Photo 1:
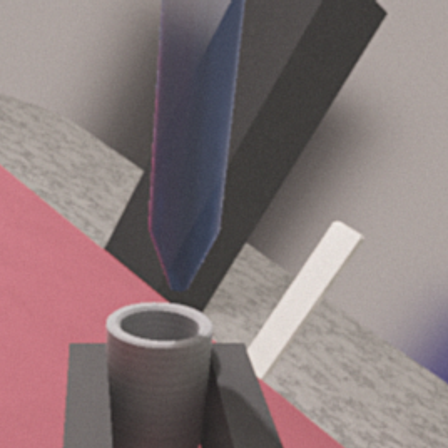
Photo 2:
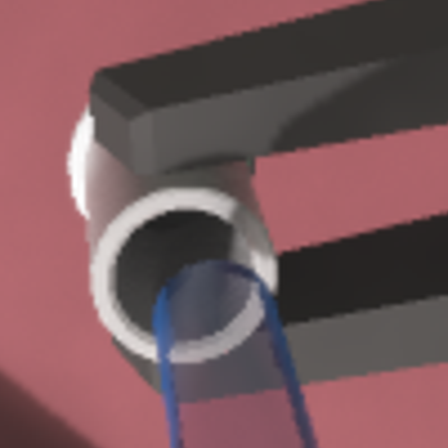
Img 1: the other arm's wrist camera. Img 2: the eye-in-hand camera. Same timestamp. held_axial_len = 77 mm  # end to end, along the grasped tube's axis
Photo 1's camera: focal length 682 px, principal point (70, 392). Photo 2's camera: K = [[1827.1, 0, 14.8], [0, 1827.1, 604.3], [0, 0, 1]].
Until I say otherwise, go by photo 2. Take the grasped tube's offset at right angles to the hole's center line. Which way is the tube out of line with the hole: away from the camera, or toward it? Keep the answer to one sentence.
It is out of line toward the camera.
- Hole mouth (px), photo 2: (184, 279)
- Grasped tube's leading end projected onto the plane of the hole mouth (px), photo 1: (175, 326)
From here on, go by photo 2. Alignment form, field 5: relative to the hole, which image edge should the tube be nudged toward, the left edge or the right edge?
Left edge
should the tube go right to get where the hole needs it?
no
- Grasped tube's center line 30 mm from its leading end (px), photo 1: (195, 90)
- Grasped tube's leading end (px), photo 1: (178, 288)
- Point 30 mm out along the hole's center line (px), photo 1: (172, 139)
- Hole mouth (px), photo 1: (159, 322)
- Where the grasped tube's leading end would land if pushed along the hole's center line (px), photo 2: (200, 253)
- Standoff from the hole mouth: 0.7 cm
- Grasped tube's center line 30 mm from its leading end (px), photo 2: (235, 412)
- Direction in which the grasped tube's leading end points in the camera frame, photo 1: [0.00, 0.87, 0.50]
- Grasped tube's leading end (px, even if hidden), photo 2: (205, 278)
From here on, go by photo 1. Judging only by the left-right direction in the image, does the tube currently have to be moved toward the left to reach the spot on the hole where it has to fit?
Yes
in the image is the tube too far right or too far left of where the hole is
too far right
